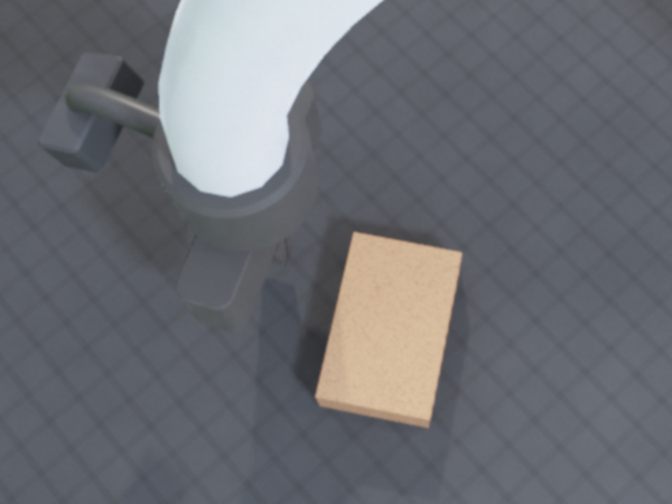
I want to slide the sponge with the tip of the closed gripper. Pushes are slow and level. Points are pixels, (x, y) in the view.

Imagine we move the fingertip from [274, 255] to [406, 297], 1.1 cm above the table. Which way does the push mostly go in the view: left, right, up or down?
right

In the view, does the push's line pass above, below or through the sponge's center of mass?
Above it

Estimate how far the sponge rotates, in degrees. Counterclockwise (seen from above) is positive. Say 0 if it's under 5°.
-34
